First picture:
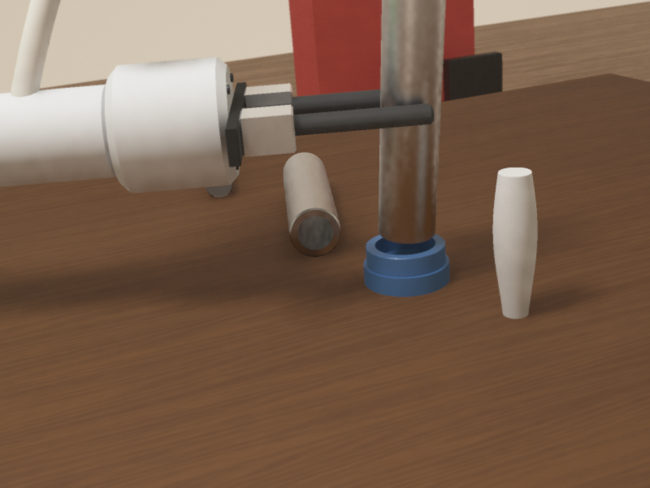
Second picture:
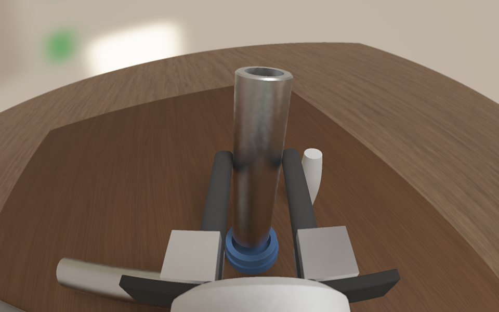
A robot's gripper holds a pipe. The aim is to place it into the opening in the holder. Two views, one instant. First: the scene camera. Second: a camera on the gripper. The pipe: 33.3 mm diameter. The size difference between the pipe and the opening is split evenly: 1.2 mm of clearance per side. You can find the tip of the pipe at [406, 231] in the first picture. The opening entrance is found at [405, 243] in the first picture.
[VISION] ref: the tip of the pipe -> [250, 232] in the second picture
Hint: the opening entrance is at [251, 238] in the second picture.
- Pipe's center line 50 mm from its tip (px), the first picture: [409, 150]
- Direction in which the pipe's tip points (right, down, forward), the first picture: [0.01, 0.90, 0.44]
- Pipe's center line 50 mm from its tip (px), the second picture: [254, 190]
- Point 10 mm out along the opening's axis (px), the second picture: [250, 232]
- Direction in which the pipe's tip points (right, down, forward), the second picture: [-0.05, 0.84, 0.53]
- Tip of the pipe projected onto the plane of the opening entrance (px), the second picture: [251, 237]
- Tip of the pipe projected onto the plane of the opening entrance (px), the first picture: [407, 243]
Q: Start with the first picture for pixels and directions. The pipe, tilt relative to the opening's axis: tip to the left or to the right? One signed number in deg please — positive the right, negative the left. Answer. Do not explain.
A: -4.1
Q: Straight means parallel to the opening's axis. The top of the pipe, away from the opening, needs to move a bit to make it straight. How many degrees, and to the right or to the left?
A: 4.1° to the left
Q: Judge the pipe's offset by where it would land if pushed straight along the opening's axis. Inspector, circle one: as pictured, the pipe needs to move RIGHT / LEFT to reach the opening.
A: Left
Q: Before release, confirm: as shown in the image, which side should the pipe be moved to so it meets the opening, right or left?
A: Left
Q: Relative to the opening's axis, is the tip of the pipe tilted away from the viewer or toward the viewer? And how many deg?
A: Away, 4.9°
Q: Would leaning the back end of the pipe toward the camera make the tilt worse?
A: Yes
